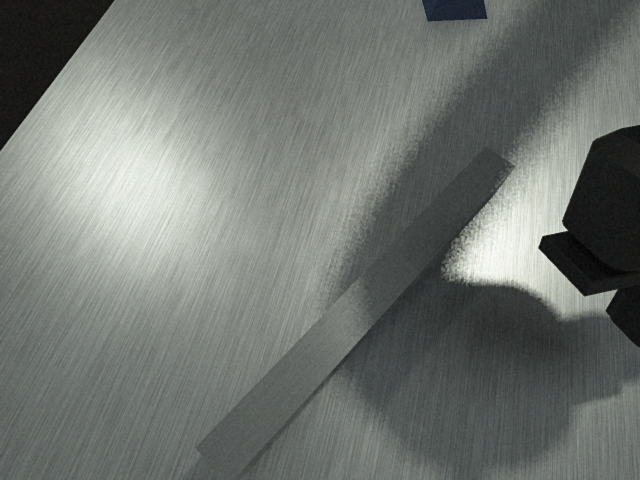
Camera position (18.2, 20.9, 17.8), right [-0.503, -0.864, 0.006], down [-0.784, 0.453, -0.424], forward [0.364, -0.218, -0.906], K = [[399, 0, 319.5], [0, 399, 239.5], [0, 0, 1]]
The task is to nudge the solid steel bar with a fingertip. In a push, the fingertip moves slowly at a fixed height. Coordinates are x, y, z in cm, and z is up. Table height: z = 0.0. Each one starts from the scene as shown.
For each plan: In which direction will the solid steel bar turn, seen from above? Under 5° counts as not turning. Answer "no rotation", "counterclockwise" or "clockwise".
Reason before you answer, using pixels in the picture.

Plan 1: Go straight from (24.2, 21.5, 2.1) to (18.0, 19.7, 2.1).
Center of mass: (376, 294)
Path: (231, 295) to (348, 413)
Looking along the push, its line passes 4.4 cm right of the center of mass.
Pushing on the right turns it counterclockwise.
Answer: counterclockwise

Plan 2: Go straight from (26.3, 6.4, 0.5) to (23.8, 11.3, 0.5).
Center of mass: (376, 294)
Path: (474, 137) to (429, 210)
The line of the push goes through the center of mass.
That leaves almost no lever to turn it.
Answer: no rotation
